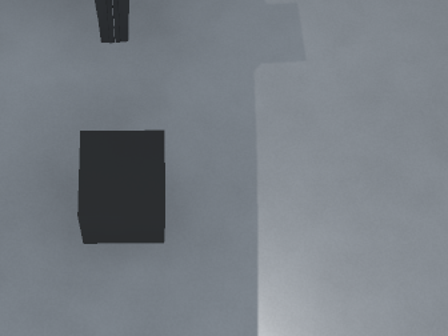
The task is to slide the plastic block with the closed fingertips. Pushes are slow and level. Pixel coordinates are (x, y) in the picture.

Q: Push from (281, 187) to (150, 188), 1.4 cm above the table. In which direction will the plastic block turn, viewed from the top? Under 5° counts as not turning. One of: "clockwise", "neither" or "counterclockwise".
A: neither
